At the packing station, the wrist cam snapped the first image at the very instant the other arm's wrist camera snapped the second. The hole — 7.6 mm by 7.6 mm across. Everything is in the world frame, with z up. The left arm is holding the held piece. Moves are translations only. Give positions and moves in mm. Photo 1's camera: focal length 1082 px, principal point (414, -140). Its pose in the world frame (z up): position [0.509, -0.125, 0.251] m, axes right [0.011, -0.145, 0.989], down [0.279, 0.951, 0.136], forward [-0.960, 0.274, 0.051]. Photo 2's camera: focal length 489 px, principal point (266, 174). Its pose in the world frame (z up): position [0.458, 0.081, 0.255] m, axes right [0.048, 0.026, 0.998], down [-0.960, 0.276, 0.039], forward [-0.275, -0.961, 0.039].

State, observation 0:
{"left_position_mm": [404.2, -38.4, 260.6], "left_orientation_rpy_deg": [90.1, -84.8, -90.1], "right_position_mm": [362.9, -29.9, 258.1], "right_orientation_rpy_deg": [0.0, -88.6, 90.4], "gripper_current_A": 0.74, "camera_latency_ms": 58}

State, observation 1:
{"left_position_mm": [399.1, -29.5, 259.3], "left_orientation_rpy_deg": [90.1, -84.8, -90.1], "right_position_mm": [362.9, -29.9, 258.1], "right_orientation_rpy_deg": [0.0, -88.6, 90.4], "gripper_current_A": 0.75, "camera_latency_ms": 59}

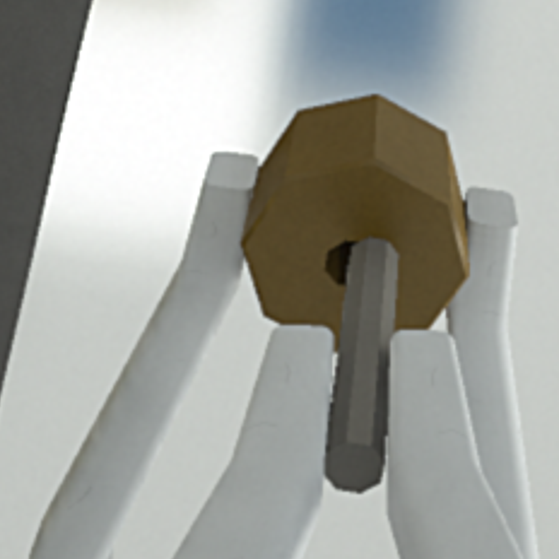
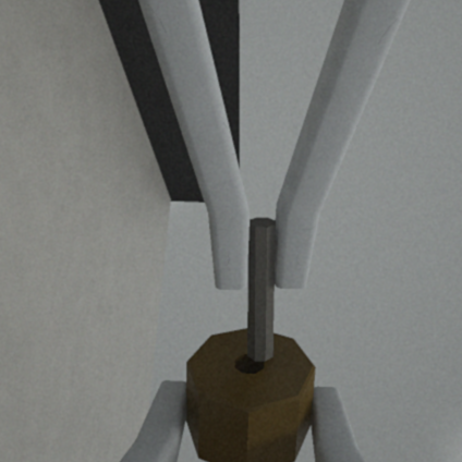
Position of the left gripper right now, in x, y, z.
[399.1, -29.5, 259.3]

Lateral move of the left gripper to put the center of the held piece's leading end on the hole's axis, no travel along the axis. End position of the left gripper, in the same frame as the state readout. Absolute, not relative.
[399.1, -27.1, 256.5]

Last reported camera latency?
59 ms
